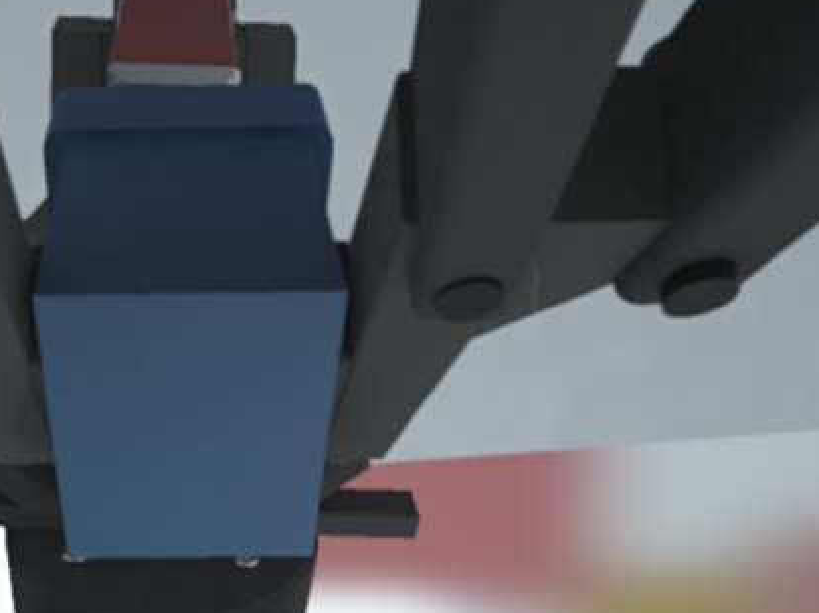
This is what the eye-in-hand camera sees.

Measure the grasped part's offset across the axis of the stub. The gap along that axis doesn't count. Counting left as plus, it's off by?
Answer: -2.0 mm
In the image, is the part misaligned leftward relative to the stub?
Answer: No
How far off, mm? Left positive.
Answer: -2.0 mm
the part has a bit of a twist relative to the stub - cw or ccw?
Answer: ccw
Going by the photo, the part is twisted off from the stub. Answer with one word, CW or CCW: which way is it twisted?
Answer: CCW
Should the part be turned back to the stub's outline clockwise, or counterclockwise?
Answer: clockwise
